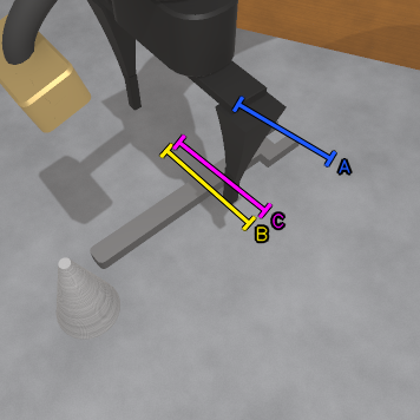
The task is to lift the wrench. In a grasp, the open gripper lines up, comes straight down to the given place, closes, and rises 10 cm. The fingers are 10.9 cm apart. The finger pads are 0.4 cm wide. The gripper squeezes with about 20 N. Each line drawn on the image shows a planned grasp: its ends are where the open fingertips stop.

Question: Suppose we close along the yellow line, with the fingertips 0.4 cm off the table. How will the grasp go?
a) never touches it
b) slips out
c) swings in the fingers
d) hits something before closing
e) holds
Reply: e
